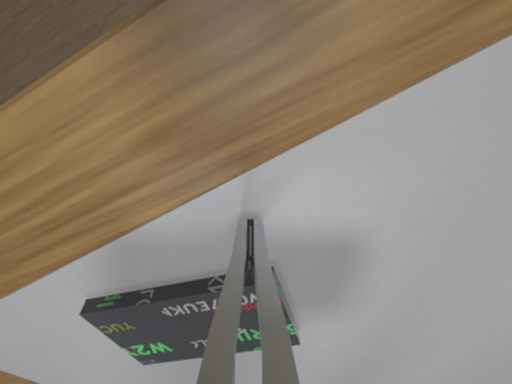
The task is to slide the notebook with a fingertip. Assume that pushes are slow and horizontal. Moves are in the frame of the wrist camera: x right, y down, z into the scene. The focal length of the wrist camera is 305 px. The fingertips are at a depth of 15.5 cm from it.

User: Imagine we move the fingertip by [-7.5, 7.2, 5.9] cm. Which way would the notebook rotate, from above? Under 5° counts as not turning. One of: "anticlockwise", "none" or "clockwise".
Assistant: anticlockwise
